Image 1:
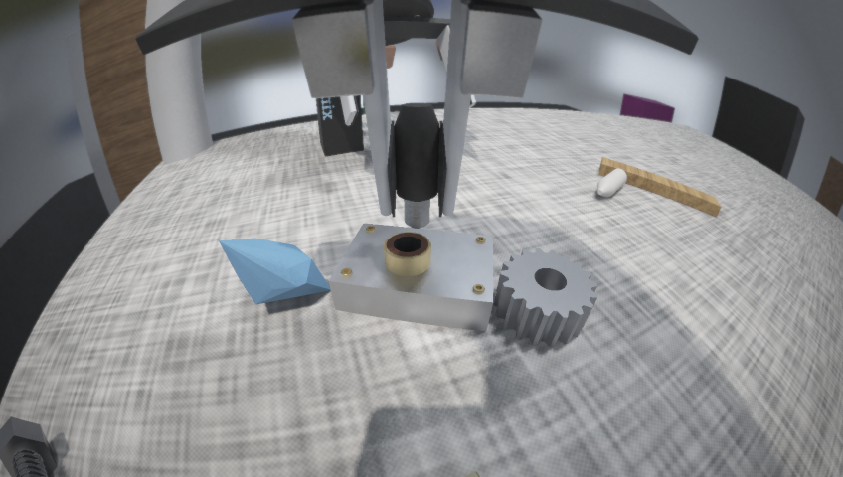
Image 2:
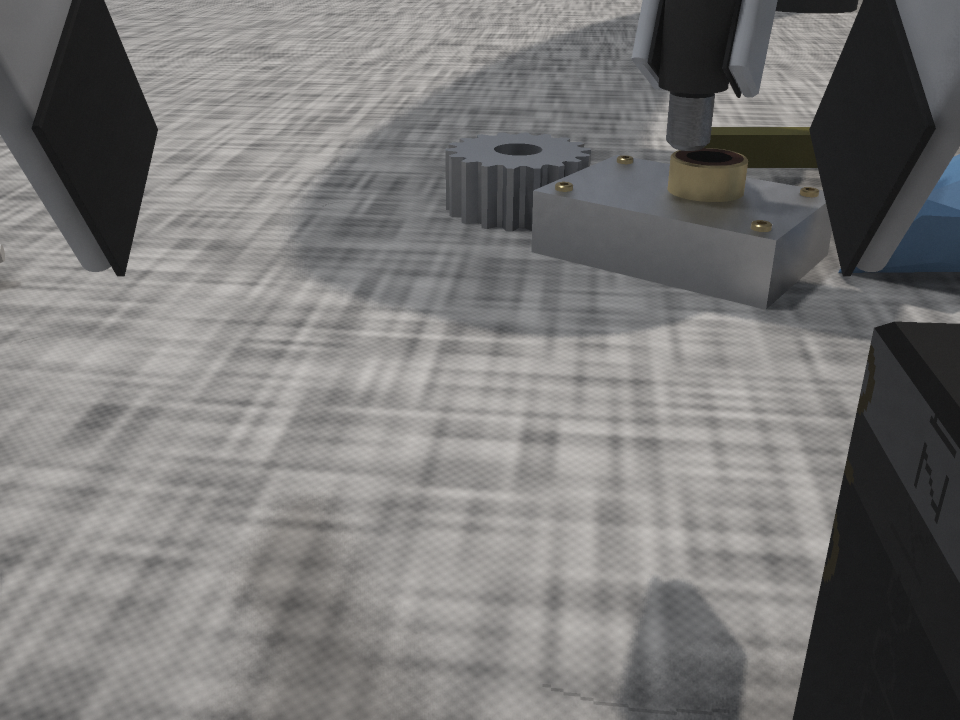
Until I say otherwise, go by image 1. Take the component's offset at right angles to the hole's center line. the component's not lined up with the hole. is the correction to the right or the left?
to the left
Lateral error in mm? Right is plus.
3.8 mm
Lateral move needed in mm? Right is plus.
-3.8 mm
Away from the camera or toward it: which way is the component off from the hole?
away
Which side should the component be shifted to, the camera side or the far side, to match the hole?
The camera side, 8.5 mm.
